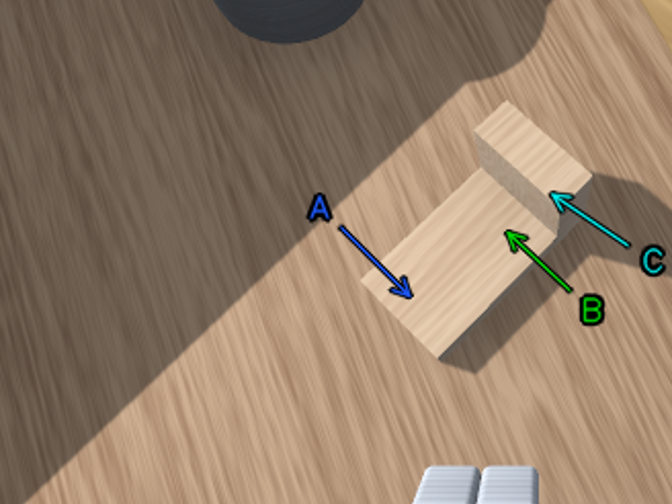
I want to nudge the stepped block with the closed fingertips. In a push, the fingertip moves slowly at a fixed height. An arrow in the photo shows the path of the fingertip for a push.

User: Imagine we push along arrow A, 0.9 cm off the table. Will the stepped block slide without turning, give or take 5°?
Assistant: No.
